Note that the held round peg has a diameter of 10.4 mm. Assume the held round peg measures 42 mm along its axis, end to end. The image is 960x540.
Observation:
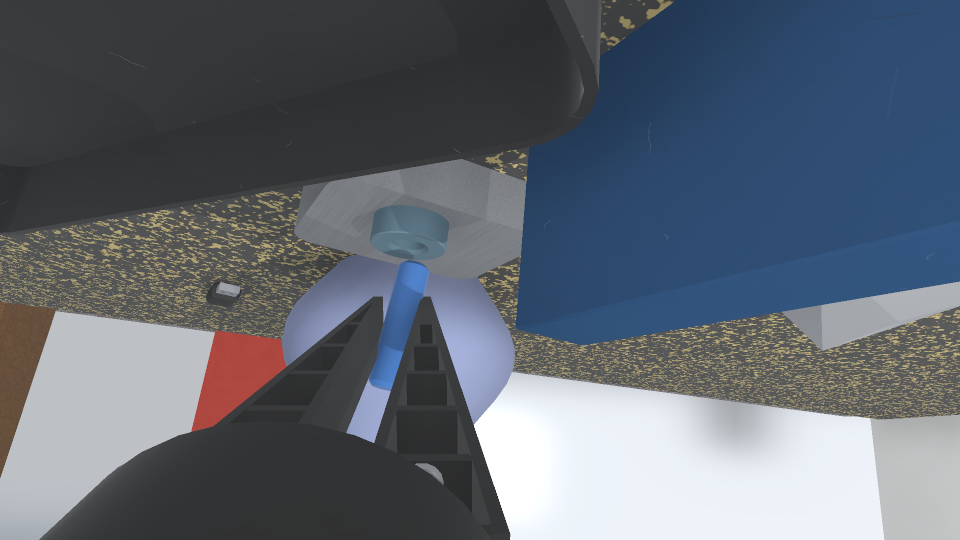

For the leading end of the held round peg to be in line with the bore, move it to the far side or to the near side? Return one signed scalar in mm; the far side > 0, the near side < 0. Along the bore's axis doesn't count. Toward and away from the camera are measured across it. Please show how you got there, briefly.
Leading end at (415, 264), bore at (408, 247)
Gap along the axis ≈ 4.7 mm
Pushed straight in, it lands at (417, 251)
Its miss has a component of 3.1 px to the far side
Scale that way ≈ 1.01 px/mm
Offset = 3.1 / 1.01 = 3.1 mm
Answer: -3.1
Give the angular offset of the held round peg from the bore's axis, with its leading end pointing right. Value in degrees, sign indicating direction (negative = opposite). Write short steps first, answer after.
Leading end at (415, 264)
30 mm back along its center line: (393, 350)
If it were straight, that would be at (403, 353)
The difference has a component of 10.4 px left
At about 3.15 px/mm, that's 10.4 / 3.15 = 3.3 mm
Its tail end leans asin(3.3 / 30) = 6° that way, so its leading end points right
Answer: 6
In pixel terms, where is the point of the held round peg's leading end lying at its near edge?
(415, 261)
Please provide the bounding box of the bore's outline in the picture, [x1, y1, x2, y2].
[391, 240, 424, 253]
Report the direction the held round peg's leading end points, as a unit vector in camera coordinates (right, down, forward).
[0.20, -0.92, 0.34]
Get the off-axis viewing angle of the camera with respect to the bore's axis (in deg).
70
